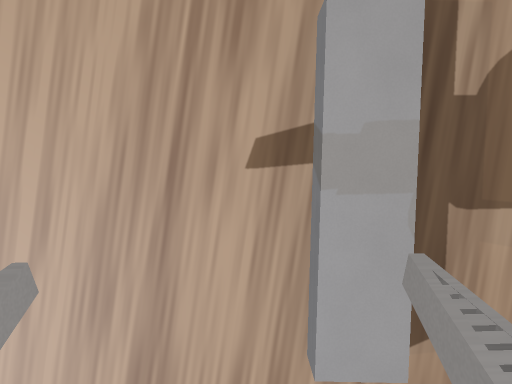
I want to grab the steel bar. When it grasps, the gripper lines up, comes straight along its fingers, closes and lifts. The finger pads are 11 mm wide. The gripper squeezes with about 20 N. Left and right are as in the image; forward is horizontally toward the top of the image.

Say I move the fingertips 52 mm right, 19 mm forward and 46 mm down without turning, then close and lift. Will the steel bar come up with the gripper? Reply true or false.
true

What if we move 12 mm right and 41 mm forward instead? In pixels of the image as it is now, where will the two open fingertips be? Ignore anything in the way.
(74, 128) and (453, 119)

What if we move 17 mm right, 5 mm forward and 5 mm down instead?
(103, 254) and (457, 246)

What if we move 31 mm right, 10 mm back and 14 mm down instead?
(160, 294) and (484, 287)
